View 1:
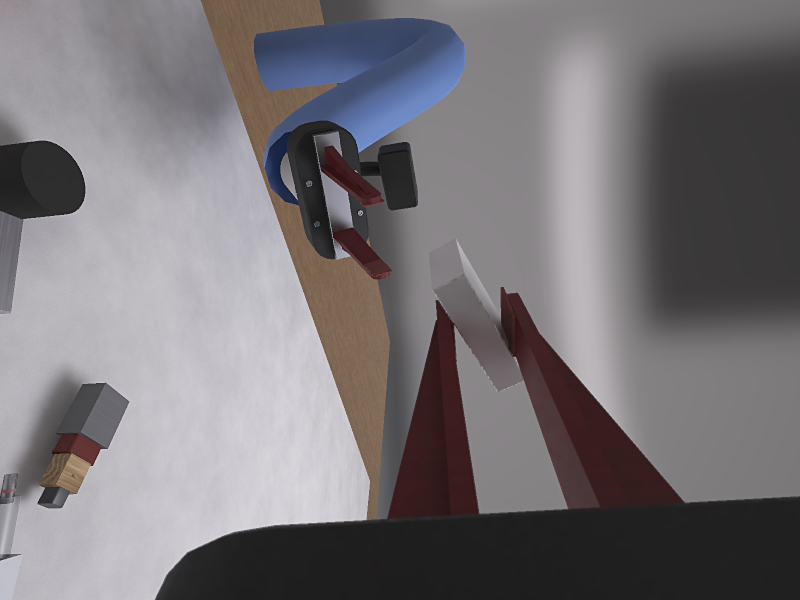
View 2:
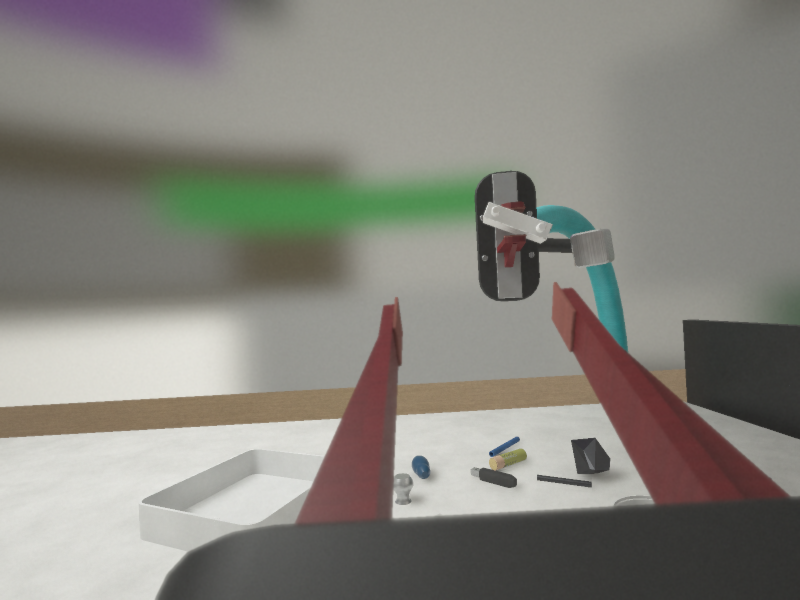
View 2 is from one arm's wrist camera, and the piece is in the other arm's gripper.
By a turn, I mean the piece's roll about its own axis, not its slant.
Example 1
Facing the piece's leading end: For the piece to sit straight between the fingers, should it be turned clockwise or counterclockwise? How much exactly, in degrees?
counterclockwise, 25°
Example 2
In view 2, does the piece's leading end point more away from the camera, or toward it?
toward
